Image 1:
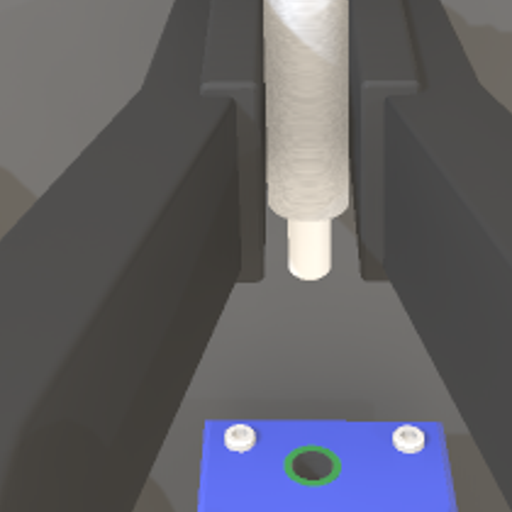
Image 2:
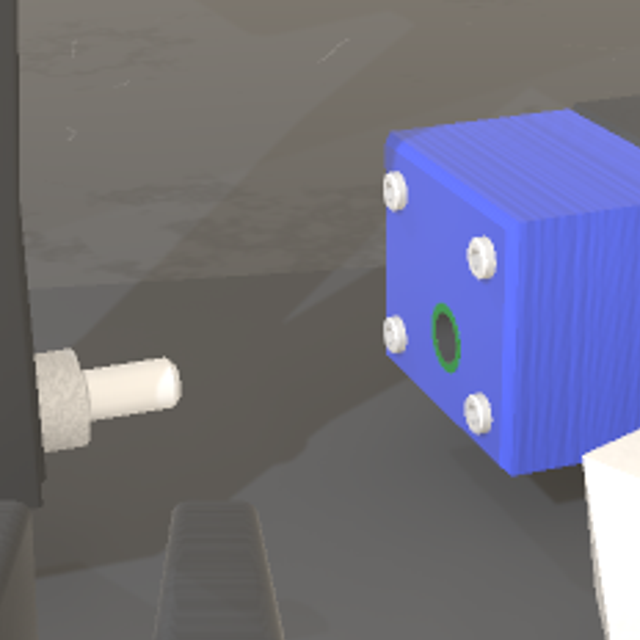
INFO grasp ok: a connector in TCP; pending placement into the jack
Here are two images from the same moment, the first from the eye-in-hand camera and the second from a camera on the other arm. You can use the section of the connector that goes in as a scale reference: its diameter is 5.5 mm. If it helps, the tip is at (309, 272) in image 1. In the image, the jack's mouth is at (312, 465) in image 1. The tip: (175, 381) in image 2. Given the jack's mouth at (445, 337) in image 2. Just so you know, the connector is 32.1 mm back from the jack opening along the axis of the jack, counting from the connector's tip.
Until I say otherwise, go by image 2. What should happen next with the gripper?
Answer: It's lined up and straight, so slide it straight in.
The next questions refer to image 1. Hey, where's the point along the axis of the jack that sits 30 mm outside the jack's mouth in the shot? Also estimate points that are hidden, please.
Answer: (309, 285)
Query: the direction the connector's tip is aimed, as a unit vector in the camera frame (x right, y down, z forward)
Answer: [0.04, 0.94, 0.34]
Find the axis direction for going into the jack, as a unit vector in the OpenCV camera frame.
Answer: [0.04, 0.94, 0.34]
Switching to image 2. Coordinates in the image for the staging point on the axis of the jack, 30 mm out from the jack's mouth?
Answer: (194, 379)
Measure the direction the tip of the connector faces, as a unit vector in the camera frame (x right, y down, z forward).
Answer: [0.94, -0.17, 0.28]
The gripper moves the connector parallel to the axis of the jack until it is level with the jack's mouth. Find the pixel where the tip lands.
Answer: (445, 337)
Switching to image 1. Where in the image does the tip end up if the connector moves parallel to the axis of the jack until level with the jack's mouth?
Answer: (312, 466)
